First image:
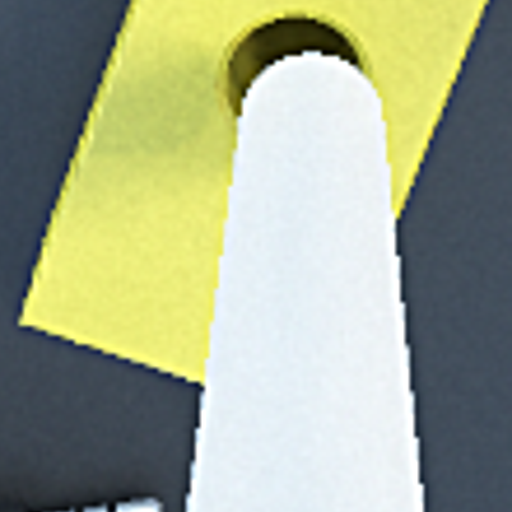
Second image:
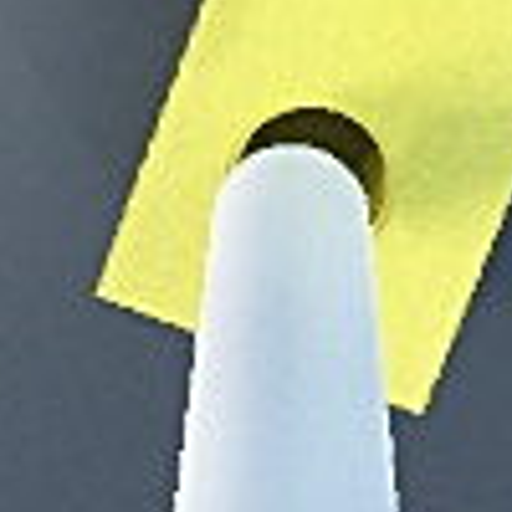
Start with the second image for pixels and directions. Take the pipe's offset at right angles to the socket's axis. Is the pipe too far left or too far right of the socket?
left

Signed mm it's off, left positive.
1 mm

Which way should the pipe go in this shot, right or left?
It should go right.
